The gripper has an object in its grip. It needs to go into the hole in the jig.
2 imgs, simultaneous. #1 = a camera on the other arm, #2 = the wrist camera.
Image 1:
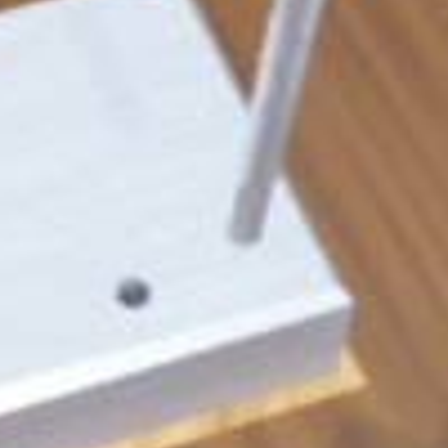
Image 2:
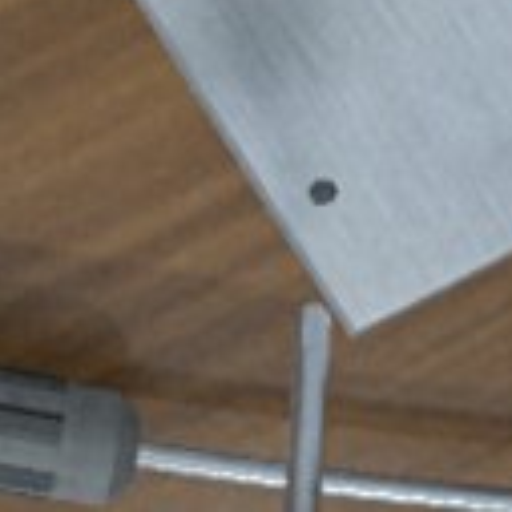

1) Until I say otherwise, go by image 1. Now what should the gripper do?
Swing the object's rear end 2.4° to the left and 3.6° away from the viewer, pivoting on its tip. Roll it 5.5° clockwise, as seen from its rear end. Shift the object 9 mm to the left and 2 mm away from the viewer. Then guide it straight in.
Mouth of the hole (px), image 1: (132, 293)
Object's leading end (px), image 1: (243, 232)
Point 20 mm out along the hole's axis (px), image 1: (146, 167)
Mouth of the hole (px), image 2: (323, 191)
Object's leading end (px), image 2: (313, 315)
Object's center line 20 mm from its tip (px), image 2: (308, 407)
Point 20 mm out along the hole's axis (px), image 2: (330, 262)
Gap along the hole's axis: 15 mm
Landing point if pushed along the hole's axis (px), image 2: (309, 262)
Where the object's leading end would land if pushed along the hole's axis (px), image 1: (229, 322)

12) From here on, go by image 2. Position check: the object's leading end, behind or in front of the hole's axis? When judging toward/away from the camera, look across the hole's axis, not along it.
Behind

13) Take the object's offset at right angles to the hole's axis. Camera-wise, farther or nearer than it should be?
Farther

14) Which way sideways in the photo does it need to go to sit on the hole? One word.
right

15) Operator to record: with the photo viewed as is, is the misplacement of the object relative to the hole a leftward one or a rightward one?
Leftward
